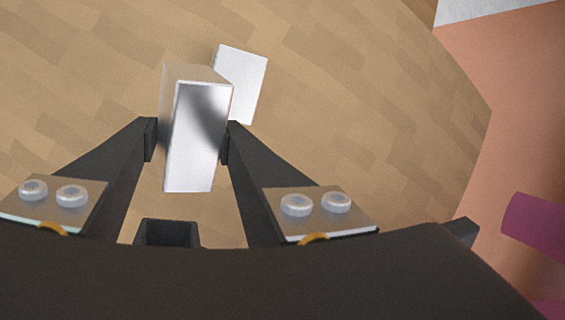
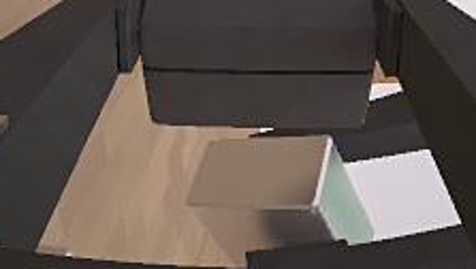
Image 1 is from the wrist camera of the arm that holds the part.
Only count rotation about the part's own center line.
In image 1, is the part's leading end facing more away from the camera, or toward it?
away

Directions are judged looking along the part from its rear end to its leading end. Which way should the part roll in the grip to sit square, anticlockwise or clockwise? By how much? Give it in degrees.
clockwise, 13.2°
